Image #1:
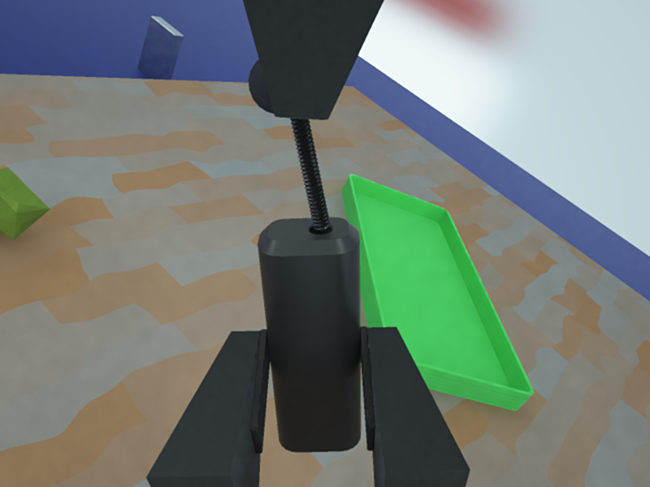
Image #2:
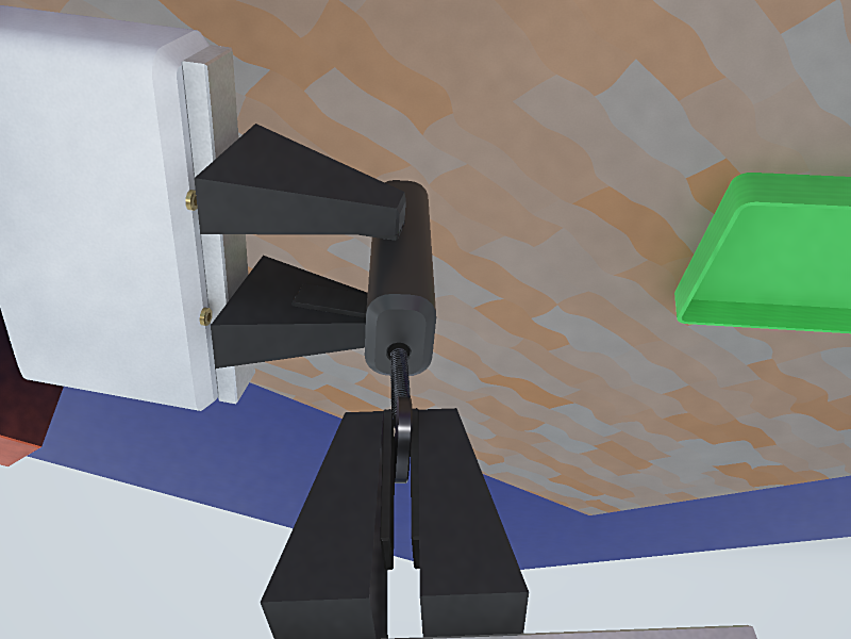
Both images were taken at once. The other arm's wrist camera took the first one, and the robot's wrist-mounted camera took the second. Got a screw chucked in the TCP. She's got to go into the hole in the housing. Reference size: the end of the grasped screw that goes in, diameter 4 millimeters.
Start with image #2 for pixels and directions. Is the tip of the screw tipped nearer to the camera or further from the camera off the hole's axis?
further
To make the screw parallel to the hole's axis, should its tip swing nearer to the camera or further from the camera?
nearer
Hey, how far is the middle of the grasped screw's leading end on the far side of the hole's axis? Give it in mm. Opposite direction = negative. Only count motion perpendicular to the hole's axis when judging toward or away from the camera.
0.3
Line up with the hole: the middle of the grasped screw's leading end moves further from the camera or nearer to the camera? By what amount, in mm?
nearer, 0.3 mm
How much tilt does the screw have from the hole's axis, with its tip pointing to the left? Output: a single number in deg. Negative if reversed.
1
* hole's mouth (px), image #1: (320, 228)
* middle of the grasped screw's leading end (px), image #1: (322, 226)
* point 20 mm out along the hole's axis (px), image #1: (316, 142)
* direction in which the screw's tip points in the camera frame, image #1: [0.18, 0.87, 0.46]
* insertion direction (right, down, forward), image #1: [0.04, 0.87, 0.48]
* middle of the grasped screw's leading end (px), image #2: (398, 355)
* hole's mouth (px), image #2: (398, 352)
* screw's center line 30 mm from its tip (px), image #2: (402, 432)
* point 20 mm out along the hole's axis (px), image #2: (398, 412)
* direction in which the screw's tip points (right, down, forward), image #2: [-0.05, -0.44, 0.90]
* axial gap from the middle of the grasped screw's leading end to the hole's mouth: 0.4 mm
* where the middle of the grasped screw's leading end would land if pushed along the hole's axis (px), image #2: (398, 354)
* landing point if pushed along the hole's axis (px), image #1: (322, 228)
